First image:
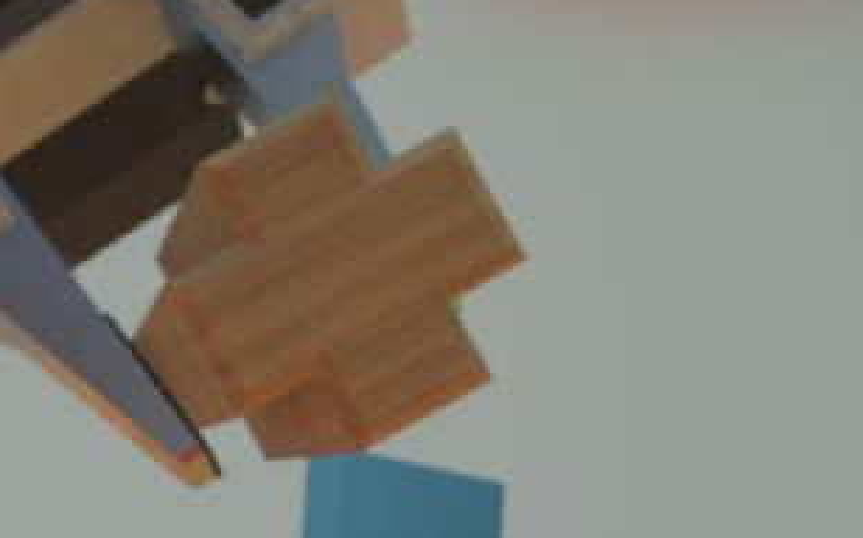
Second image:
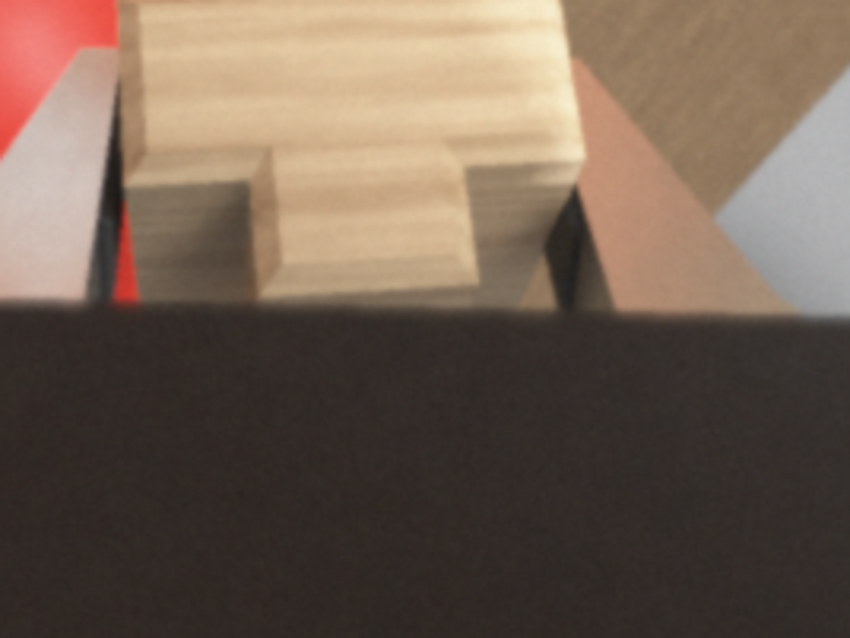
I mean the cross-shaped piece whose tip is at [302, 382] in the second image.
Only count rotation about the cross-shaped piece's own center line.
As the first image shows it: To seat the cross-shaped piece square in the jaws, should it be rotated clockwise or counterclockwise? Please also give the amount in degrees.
5° counterclockwise
